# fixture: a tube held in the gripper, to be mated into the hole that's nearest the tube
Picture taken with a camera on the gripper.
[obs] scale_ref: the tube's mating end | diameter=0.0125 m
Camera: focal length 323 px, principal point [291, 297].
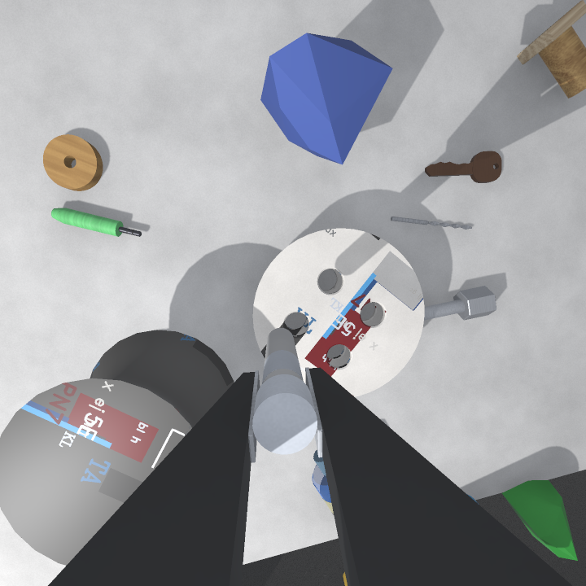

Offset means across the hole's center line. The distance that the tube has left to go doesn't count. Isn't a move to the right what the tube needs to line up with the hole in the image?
Yes
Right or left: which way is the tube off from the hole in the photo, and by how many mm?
Left, 10 mm
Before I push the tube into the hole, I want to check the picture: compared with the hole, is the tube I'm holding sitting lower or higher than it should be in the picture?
higher
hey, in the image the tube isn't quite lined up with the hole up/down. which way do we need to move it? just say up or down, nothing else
down
